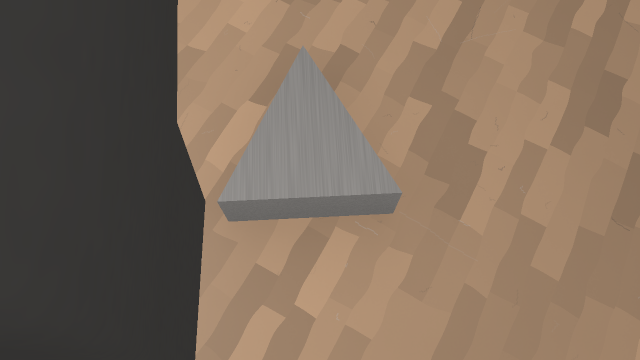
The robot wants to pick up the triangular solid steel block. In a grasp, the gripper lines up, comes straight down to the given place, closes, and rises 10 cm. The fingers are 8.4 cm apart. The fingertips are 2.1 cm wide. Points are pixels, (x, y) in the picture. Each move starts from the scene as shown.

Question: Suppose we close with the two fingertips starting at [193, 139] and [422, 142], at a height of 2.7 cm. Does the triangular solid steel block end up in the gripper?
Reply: No

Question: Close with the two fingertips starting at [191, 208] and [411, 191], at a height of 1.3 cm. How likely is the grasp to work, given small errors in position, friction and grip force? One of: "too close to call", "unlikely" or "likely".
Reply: likely
